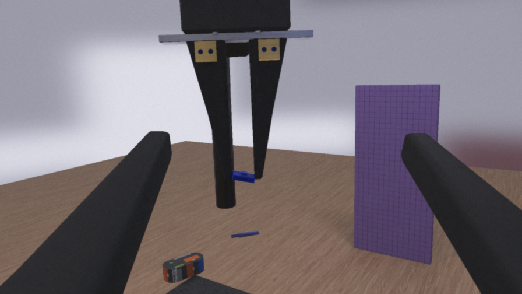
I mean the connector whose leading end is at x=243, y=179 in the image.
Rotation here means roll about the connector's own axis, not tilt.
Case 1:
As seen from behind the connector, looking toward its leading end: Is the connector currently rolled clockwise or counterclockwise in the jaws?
counterclockwise

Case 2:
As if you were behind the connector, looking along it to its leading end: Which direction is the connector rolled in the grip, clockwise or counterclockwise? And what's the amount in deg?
counterclockwise, 13°
